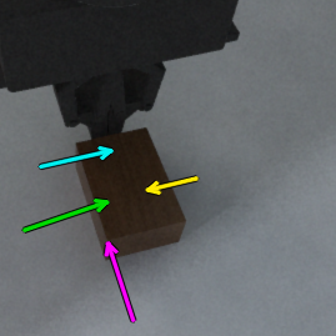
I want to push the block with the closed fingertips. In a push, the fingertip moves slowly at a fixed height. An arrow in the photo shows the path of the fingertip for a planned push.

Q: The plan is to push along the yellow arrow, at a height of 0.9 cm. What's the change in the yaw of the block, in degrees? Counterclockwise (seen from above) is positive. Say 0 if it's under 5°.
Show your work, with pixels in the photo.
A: The push goes from (196, 178) to (148, 190).
In the photo, it goes mostly left.
The center of mass is at (126, 191).
The push's line passes through the center of mass.
Pushing left, through the center of mass, slides it with almost no turn.
Answer: 0
